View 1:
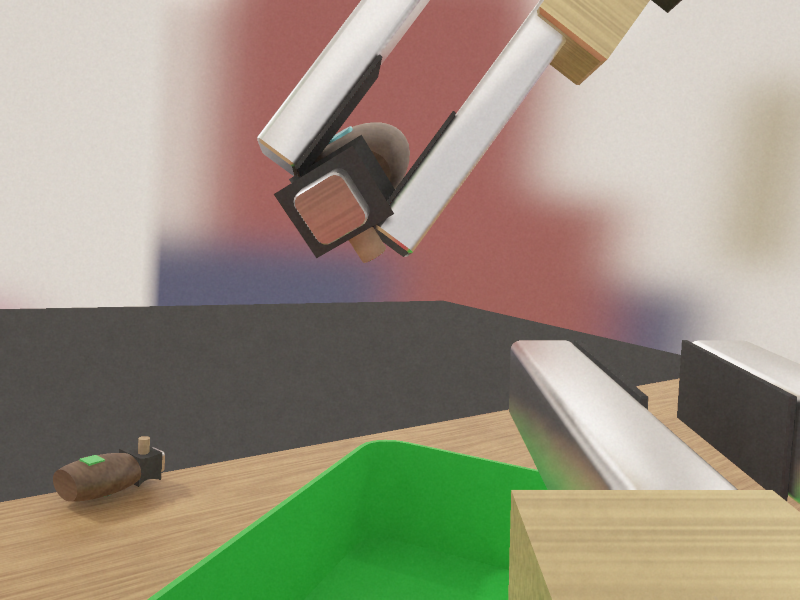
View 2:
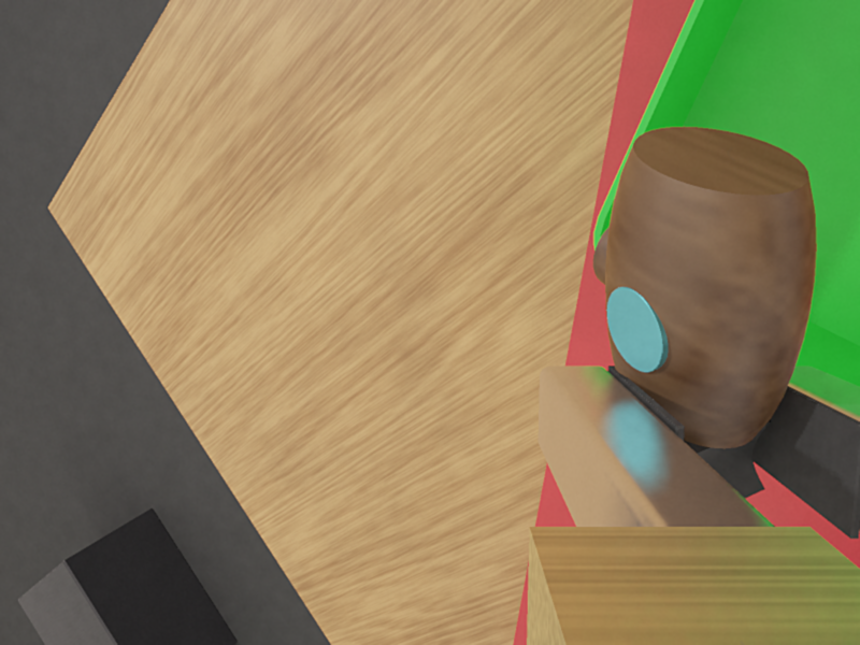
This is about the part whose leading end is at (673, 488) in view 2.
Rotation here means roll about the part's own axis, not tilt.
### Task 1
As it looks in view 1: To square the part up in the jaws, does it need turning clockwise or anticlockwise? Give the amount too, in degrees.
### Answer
anticlockwise, 24 degrees
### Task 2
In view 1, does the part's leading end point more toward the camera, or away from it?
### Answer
toward
